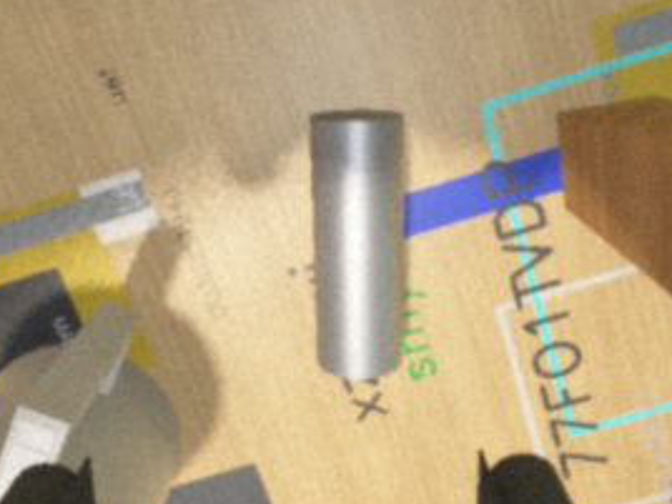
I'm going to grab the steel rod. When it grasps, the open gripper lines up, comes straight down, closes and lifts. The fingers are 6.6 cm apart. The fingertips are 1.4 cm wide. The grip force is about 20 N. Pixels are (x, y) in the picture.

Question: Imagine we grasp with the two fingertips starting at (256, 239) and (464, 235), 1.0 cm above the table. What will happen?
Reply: It's held firmly, and lifts cleanly.
